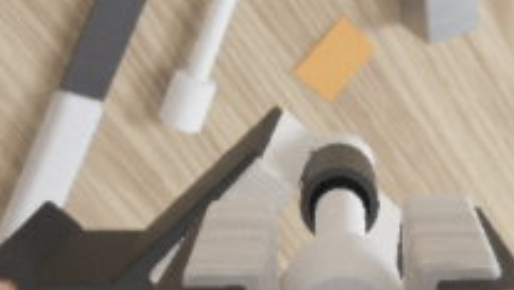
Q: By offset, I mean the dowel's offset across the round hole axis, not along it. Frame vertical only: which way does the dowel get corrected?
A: Toward the top
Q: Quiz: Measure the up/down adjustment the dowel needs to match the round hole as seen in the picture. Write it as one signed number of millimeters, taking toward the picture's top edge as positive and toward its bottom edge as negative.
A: +0.8 mm
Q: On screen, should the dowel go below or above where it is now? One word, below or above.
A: above
